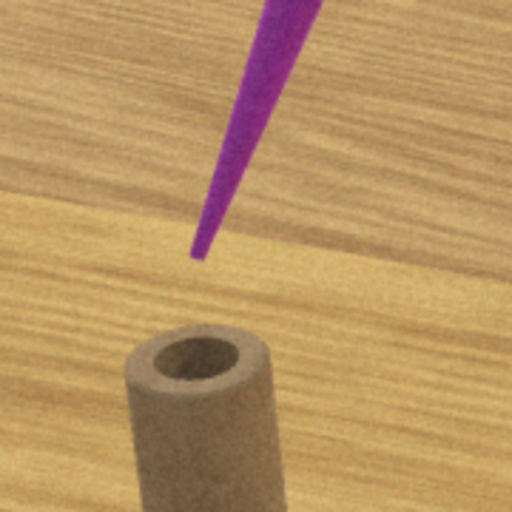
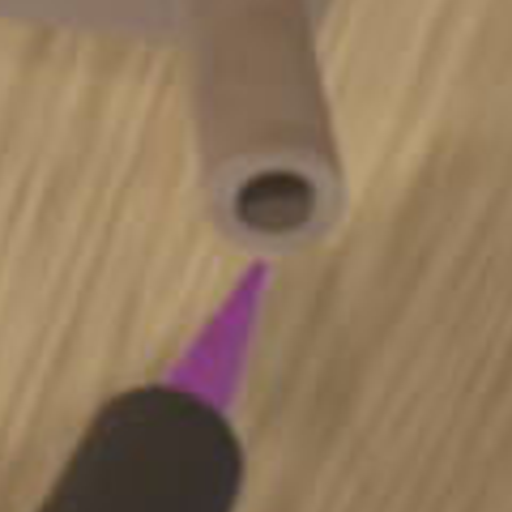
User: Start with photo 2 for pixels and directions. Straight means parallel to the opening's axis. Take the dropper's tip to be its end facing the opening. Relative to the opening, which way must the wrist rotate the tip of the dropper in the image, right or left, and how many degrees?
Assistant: Left, 12 degrees
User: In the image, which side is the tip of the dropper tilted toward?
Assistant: Right
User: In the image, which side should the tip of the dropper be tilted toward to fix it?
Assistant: Left
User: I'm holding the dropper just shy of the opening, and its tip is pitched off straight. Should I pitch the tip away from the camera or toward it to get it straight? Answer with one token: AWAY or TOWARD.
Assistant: TOWARD
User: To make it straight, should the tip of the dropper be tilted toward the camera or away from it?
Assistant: The tip should be tilted 25° toward the camera.
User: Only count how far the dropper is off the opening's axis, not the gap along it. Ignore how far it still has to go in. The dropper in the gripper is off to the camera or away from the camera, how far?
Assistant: To the camera, 0.8 mm.
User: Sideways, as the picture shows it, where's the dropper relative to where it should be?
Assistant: Too far left
